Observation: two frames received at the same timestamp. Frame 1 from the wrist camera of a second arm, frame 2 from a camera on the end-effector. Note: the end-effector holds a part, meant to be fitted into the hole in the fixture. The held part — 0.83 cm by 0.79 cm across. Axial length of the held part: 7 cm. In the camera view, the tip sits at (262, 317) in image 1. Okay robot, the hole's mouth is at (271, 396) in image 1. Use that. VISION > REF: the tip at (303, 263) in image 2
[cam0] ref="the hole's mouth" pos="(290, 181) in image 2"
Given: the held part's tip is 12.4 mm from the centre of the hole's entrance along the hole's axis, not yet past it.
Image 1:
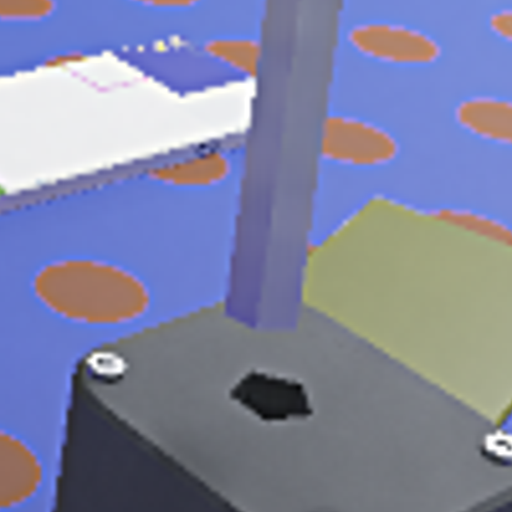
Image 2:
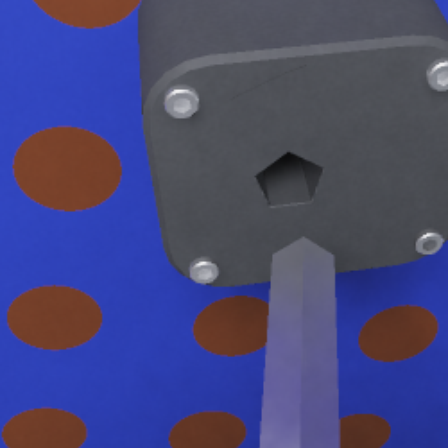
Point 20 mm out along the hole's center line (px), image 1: (301, 252)
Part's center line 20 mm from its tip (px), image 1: (284, 150)
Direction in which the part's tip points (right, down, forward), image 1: [-0.07, 0.97, 0.23]
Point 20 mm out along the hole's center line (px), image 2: (313, 278)
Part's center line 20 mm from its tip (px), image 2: (301, 363)
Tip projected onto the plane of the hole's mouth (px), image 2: (289, 206)
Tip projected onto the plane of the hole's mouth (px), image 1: (244, 406)
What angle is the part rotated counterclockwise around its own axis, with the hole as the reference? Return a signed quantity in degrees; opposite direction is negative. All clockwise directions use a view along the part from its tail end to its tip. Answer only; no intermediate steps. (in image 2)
-3
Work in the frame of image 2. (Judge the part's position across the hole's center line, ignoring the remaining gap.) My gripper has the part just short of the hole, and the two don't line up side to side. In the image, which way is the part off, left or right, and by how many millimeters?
Left, 1 mm
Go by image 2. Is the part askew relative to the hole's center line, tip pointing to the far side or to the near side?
Far side
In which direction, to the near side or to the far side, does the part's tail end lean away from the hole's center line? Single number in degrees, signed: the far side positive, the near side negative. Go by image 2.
-8
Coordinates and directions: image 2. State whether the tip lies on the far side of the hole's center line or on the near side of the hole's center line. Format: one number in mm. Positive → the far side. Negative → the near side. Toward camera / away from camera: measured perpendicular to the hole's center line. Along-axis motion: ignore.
+4
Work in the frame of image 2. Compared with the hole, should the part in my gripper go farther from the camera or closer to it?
It should go closer to the camera.
